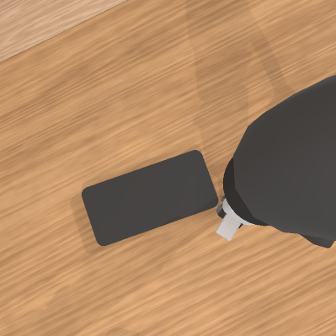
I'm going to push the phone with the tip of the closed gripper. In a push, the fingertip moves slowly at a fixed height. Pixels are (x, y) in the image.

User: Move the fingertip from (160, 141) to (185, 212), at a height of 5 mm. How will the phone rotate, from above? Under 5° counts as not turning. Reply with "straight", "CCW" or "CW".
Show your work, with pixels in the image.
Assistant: In the image, it goes mostly down.
The center of mass is at (150, 197).
The push's line passes right of the center of mass.
Pushing down, right of the center of mass, turns it clockwise.
Answer: CW
